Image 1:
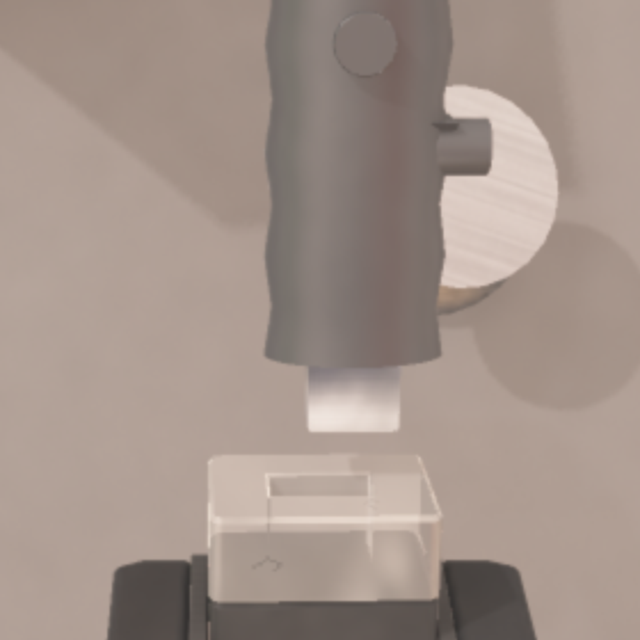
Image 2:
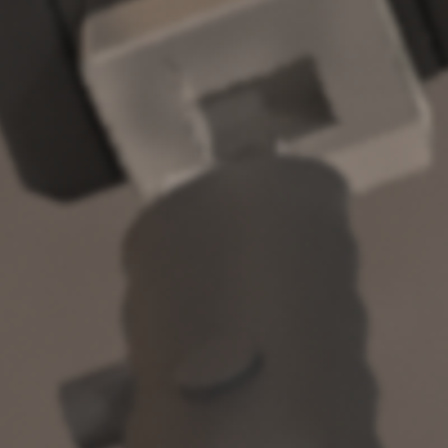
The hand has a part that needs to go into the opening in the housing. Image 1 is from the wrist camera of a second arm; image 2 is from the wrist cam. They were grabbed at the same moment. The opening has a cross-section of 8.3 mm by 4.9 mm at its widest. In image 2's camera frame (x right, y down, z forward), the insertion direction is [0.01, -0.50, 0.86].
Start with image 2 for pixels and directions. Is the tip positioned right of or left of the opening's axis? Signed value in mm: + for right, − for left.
-2.0
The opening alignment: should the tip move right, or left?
right
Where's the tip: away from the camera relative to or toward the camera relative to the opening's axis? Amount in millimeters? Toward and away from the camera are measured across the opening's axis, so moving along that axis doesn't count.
away, 2.2 mm
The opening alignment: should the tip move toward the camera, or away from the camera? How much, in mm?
toward, 2.2 mm
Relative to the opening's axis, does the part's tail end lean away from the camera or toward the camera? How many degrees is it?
0°
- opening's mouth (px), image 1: (320, 484)
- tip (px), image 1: (351, 424)
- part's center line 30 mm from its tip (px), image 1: (359, 49)
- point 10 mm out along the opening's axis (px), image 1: (321, 366)
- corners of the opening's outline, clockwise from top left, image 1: (267, 473), (368, 472), (374, 494), (270, 495)
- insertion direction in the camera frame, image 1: [0.00, 0.95, 0.32]
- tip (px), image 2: (232, 182)
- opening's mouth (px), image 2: (261, 116)
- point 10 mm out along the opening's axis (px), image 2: (267, 185)
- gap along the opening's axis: 4.6 mm
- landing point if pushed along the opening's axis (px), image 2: (230, 151)
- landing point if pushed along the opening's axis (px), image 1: (350, 477)
